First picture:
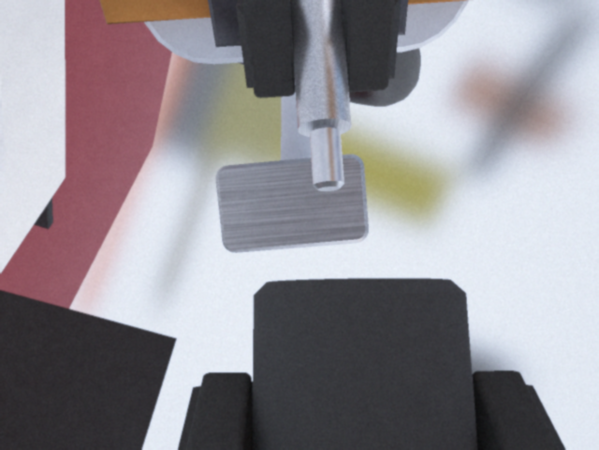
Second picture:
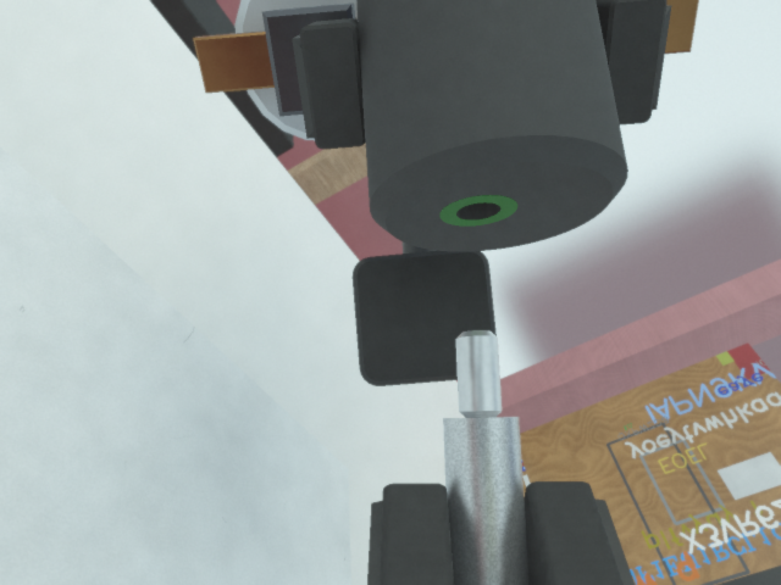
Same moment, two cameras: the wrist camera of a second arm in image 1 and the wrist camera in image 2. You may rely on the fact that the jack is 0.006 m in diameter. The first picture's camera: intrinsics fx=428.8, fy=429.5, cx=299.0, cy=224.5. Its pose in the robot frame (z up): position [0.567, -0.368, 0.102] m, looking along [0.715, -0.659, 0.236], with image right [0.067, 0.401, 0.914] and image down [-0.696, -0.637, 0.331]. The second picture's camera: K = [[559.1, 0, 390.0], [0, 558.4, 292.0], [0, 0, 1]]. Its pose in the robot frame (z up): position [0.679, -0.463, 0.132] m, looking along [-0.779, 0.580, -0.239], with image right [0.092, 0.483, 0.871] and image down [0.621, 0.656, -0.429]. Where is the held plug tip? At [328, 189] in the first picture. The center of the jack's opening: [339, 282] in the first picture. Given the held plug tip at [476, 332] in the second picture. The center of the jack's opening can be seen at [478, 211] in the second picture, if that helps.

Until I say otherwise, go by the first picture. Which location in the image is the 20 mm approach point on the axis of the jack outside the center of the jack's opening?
[337, 171]
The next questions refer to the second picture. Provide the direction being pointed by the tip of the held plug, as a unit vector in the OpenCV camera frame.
[-0.02, -0.98, 0.22]
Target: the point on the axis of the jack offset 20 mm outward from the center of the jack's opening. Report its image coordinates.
[495, 358]
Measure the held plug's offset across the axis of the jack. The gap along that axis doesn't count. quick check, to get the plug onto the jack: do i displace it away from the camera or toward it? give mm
toward the camera, 2.2 mm
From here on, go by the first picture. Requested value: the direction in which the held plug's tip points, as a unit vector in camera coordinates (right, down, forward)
[0.06, 0.99, -0.13]
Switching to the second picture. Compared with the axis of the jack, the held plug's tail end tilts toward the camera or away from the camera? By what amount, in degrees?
2° away
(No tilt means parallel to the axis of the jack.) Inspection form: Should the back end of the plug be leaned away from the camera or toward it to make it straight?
The back end should be leaned 2° toward the camera.
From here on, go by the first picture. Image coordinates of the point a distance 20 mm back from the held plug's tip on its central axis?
[321, 80]
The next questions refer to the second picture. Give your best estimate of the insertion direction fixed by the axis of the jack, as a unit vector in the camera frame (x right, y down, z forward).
[-0.07, -0.97, 0.25]
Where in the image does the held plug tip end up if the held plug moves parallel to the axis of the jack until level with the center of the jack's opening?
[464, 219]
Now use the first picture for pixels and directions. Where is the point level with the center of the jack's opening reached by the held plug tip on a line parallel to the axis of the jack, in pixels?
[330, 281]
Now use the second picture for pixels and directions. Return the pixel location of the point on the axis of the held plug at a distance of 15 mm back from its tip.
[482, 450]
